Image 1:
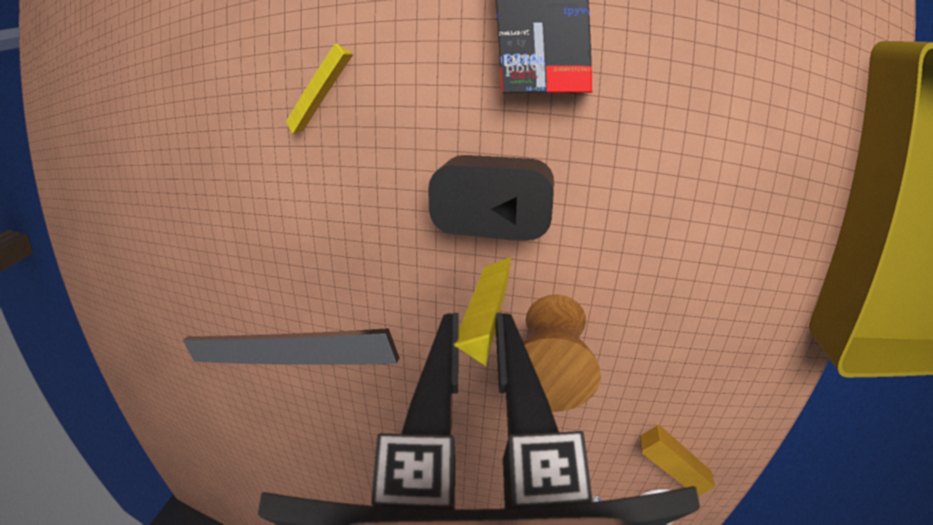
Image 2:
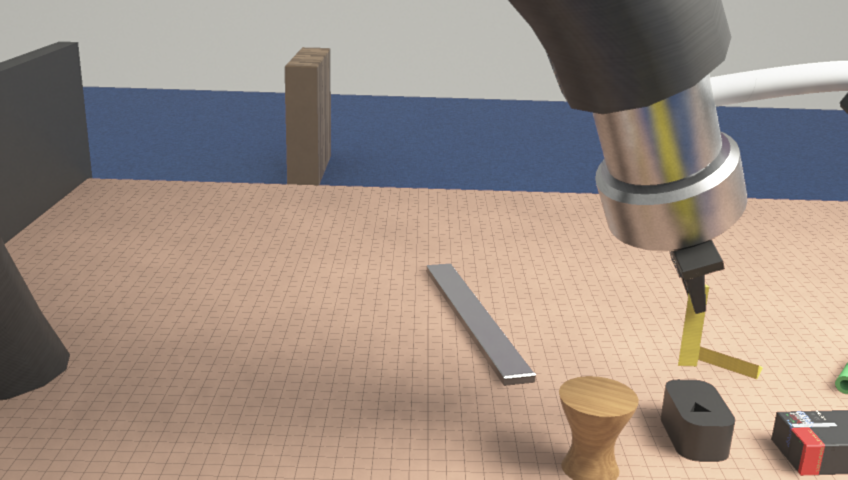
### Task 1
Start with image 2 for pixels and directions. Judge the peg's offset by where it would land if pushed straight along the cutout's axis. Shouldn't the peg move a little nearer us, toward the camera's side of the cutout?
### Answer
No
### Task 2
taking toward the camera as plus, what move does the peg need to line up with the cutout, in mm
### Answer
-5.9 mm
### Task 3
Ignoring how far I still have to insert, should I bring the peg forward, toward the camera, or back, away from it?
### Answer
I should bring it back.
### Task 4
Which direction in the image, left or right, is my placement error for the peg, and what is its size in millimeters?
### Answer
Left, 10.8 mm
